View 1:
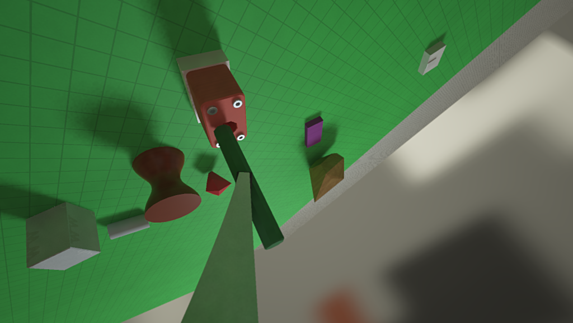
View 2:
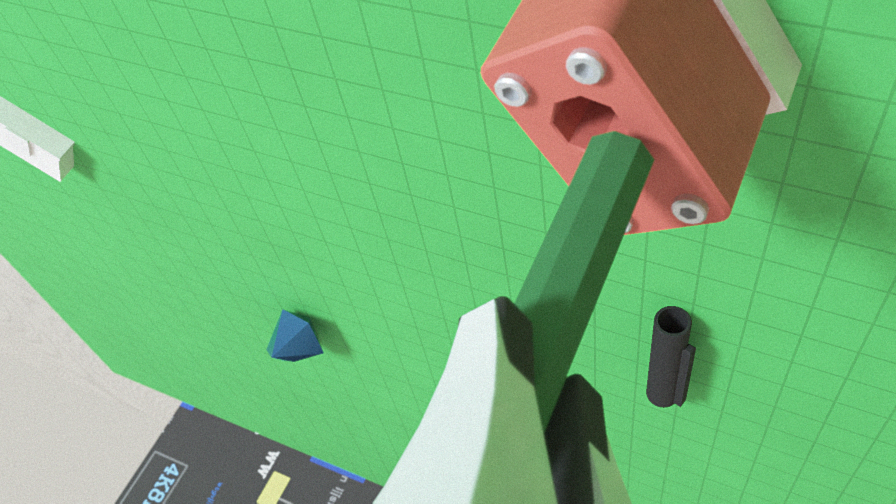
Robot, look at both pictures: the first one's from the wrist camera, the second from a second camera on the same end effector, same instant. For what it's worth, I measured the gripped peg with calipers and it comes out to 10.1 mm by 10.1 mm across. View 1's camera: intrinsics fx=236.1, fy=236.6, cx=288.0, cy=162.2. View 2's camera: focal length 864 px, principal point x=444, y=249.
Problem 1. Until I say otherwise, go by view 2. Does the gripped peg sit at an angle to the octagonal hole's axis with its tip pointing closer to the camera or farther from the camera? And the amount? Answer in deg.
farther, 0.9°
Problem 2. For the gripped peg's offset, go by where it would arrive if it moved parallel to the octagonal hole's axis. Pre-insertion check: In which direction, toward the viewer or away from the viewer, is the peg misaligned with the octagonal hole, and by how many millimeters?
Toward the viewer, 1 mm
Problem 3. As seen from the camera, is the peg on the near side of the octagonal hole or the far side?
near
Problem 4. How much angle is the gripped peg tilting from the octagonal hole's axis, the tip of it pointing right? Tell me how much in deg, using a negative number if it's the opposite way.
-0.6
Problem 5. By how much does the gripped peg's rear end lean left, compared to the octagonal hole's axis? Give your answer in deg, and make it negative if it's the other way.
-0.6
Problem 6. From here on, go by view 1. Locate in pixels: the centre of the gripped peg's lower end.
x=221, y=130
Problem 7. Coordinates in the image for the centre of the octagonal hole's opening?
x=228, y=128
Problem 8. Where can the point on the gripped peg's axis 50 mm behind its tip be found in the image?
x=254, y=200
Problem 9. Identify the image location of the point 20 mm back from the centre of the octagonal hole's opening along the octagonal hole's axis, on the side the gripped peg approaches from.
x=240, y=152
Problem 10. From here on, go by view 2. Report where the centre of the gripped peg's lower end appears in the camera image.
x=621, y=153
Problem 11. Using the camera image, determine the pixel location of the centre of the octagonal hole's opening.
x=588, y=127
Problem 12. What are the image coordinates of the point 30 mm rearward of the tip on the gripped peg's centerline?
x=553, y=308
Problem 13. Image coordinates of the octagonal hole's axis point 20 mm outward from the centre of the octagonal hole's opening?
x=541, y=222
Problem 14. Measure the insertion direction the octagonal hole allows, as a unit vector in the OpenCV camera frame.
[0.42, -0.77, 0.49]
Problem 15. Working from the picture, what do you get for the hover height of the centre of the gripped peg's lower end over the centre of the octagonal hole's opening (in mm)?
3 mm
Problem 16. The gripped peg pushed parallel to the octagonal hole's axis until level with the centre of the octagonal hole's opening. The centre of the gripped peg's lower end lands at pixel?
x=627, y=140
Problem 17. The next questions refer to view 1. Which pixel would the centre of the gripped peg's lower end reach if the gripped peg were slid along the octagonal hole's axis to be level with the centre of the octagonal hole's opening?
x=220, y=126
